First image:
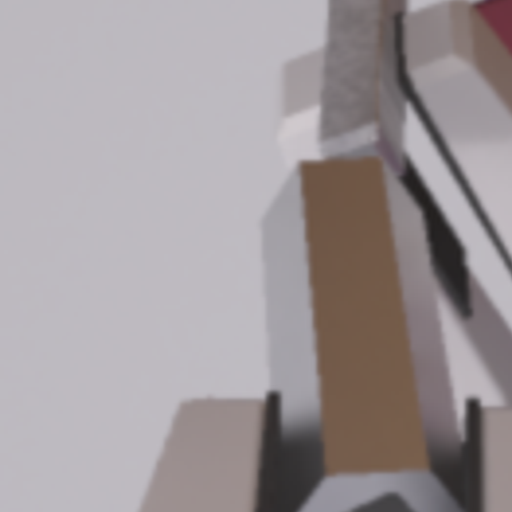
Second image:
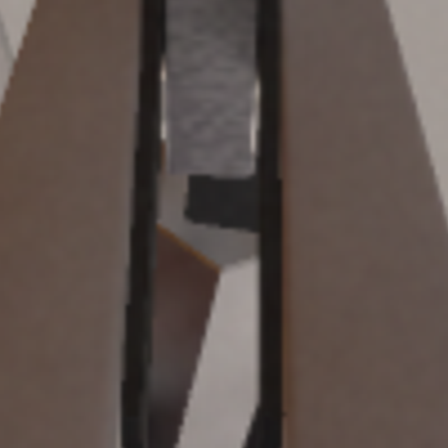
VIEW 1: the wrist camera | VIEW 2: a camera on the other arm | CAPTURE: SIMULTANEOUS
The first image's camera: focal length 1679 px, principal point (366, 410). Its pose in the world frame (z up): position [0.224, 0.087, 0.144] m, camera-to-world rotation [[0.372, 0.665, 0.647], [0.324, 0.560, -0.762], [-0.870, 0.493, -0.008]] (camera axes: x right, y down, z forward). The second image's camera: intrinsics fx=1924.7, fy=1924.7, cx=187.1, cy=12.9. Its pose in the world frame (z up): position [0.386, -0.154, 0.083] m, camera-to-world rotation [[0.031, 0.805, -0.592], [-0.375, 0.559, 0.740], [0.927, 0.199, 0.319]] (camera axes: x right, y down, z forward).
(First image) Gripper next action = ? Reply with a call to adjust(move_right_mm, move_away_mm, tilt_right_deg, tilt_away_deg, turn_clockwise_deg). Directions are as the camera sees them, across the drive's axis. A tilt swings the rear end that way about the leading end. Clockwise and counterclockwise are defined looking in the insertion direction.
adjust(1.5, -0.7, -6, 2, 6)
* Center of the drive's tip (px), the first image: (360, 166)
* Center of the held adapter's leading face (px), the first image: (341, 214)
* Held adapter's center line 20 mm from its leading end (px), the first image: (358, 361)
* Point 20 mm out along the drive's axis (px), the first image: (353, 310)
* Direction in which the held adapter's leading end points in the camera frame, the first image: [-0.08, -0.68, 0.73]
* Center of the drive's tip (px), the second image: (210, 147)
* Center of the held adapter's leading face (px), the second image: (231, 190)
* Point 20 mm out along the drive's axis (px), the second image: (208, 276)
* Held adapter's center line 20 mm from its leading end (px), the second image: (201, 313)
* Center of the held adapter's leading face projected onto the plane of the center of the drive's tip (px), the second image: (232, 146)
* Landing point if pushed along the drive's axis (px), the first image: (343, 171)
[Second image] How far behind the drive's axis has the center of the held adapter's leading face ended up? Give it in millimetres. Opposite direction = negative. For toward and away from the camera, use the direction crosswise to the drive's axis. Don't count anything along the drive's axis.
0.1
